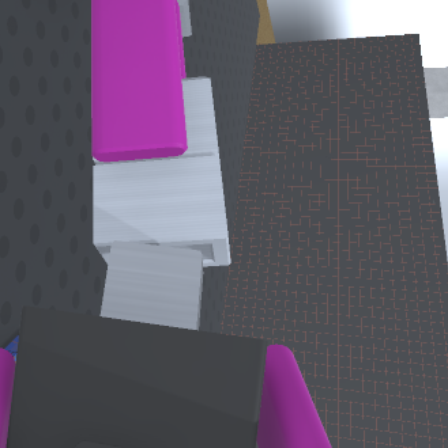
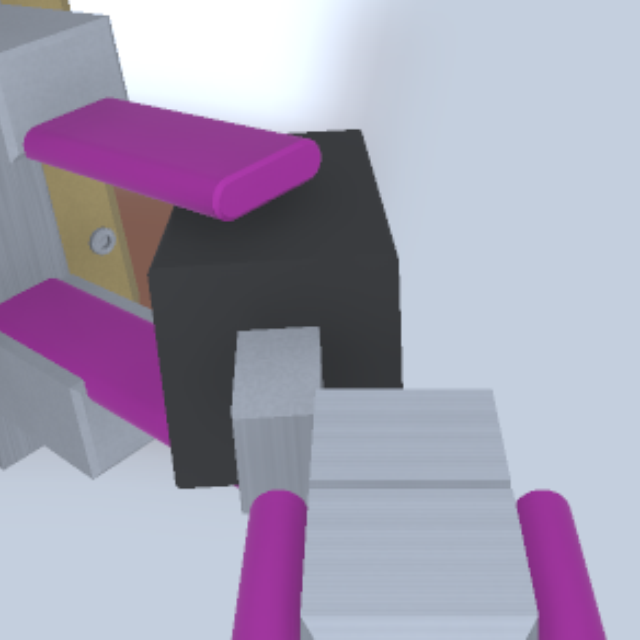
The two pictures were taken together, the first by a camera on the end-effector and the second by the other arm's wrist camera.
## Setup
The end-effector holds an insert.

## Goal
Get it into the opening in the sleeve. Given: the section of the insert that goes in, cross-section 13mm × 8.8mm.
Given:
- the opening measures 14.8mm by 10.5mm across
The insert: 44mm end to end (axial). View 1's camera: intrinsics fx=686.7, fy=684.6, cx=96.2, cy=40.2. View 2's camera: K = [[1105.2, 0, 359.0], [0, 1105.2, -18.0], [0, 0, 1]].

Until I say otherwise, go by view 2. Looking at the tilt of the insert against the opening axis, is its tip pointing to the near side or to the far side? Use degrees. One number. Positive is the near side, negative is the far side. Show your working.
Tip at [280, 465]
30 mm back along its center line: [285, 278]
If it were straight, that would be at [296, 312]
The difference has a component of 36.1 px to the near side
At about 7.3 px/mm, that's 36.1 / 7.3 = 4.9 mm
Its back end leans asin(4.9 / 30) = 9° that way, so its tip points to the far side
Answer: -9
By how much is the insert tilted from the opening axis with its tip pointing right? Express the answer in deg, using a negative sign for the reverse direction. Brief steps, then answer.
Tip at [280, 465]
30 mm back along its center line: [285, 278]
If it were straight, that would be at [296, 312]
The difference has a component of 12.2 px left
At about 7.98 px/mm, that's 12.2 / 7.98 = 1.5 mm
Its back end leans asin(1.5 / 30) = 3° that way, so its tip points right
Answer: 3
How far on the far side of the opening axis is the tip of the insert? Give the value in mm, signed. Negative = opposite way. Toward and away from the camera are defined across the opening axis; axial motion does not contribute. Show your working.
View 2: tip at [280, 465], opening at [402, 484]
View 1: tip at [158, 254], opening at [165, 256]
Let g be the gap along the axis, d the offset away from view 2's camera, and s the offset to the right in view 2
s ≈ -12.1 mm
In view 2 it looks 2.3 mm out along the axis: 0.6 g - 0.8 d - 0.07 s = 2.3
In view 1 it looks -0.3 mm out along the axis: 0.97 g - 0.03 d + 0.26 s = -0.3
Solving: g = 2.9 mm, d = 0.4 mm
Answer: 0.4
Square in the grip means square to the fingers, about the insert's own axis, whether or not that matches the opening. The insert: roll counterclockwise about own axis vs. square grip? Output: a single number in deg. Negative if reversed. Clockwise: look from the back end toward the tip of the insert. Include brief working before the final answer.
Across its tip, its midline runs from [238, 468] to [322, 462]
Square in the fingers, that would run from [239, 472] to [321, 458]
So it's rolled about 8° counterclockwise
Answer: 8
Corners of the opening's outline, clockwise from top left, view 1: [116, 250], [209, 244], [212, 262], [126, 267]
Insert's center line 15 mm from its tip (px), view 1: [146, 363]
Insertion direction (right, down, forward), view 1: [-0.01, -0.84, 0.54]
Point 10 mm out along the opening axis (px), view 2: [399, 421]
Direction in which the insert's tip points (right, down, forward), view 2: [0.05, 0.37, -0.93]
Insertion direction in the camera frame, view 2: [0.00, 0.21, -0.98]
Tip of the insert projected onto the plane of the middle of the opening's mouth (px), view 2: [278, 484]
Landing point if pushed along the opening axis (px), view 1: [157, 234]
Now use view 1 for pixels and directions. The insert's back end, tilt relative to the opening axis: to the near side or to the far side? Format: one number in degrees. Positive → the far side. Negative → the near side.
-2
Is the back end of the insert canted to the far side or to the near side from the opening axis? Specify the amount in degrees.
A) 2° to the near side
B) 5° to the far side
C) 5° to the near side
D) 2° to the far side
A
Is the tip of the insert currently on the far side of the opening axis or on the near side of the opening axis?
Near side
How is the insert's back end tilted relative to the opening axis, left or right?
Left
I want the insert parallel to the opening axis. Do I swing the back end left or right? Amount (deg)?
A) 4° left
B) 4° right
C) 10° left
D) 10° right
D
